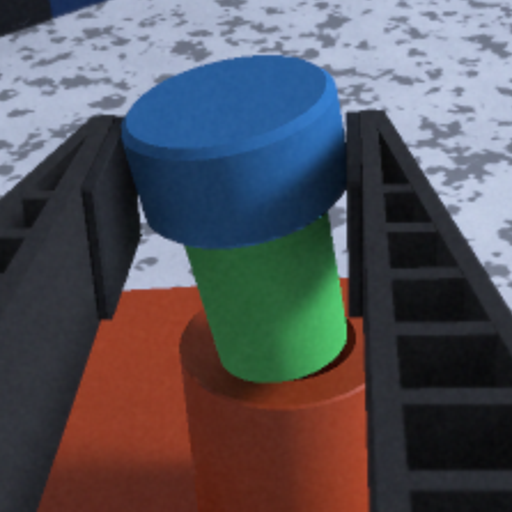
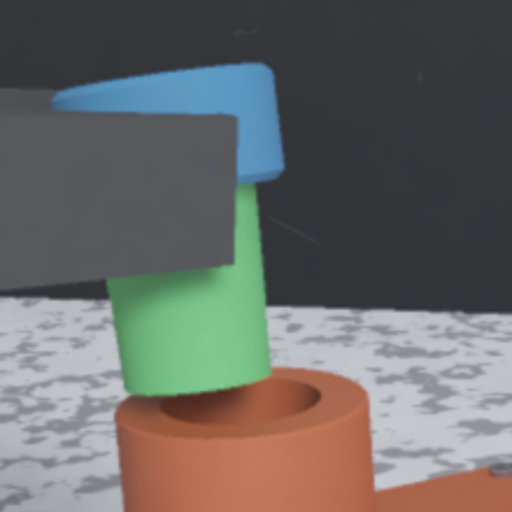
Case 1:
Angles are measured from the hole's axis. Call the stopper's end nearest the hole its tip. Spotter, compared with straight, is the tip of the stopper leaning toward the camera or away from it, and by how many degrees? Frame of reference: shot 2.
Toward the camera, 8°

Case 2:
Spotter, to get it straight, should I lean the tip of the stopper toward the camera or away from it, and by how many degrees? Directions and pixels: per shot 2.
Away from the camera, 8°

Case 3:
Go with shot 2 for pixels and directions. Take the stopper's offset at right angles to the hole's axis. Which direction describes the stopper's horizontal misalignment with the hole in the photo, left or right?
Left

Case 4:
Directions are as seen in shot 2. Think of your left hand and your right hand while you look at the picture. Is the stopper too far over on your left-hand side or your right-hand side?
It's too far over on the left-hand side.

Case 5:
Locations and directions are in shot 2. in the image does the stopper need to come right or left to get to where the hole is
right

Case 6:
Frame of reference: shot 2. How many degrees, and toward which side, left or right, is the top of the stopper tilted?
2 degrees, left

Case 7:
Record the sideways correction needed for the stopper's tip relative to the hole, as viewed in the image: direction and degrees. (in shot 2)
Left, 2°

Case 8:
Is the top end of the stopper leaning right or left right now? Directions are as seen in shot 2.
Left

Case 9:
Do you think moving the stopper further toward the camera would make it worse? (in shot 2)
Yes

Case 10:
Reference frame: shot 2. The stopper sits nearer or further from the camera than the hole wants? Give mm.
Nearer, 1.3 mm.

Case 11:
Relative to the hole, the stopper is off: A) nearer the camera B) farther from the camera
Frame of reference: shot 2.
A
